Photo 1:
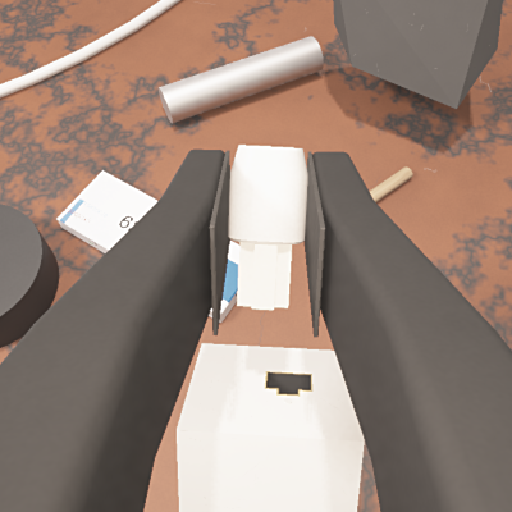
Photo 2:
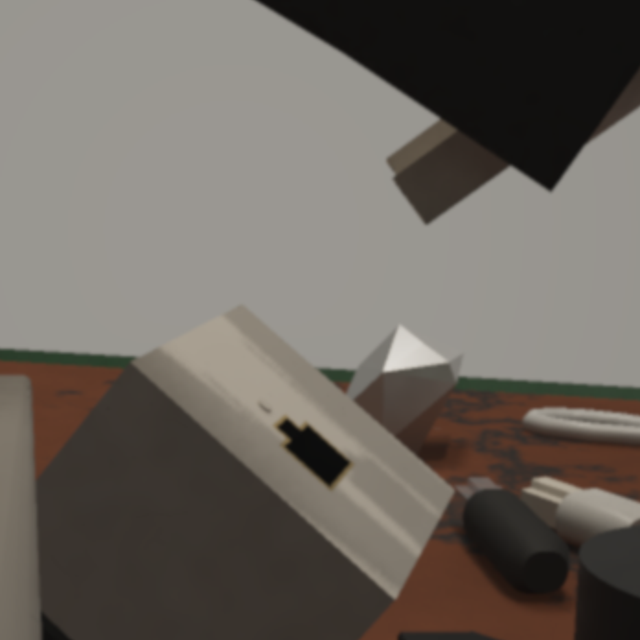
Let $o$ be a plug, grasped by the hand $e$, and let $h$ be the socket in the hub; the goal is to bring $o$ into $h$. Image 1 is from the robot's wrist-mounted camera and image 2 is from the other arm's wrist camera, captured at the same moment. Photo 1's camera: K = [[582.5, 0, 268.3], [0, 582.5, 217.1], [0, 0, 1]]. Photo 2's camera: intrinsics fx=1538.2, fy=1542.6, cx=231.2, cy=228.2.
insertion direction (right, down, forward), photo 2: [-0.60, 0.76, 0.25]
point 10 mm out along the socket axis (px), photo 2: (372, 391)
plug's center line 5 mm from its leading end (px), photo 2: (450, 171)
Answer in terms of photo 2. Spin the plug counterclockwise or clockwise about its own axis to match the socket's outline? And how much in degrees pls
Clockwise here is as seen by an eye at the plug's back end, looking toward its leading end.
clockwise, 3.0 degrees
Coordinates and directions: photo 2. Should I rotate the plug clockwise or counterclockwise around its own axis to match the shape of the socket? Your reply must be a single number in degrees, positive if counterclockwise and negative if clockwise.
-3.0
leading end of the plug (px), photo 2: (415, 196)
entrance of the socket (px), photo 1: (288, 381)
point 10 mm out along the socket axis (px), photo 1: (290, 349)
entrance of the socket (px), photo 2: (318, 455)
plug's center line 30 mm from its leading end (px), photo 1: (269, 174)
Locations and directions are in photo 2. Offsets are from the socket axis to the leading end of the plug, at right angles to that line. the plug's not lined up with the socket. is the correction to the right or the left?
to the right
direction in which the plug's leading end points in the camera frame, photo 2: [-0.77, 0.57, 0.29]
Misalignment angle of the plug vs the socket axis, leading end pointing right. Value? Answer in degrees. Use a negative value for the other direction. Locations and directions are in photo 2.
-14.5
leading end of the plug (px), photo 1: (262, 303)
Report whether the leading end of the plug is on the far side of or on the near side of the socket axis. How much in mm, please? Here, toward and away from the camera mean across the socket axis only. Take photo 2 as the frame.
far side, 7.5 mm
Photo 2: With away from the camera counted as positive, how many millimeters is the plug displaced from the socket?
7.5 mm
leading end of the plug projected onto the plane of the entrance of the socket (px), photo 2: (262, 380)
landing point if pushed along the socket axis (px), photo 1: (260, 406)
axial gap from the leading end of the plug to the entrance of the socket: 29.2 mm
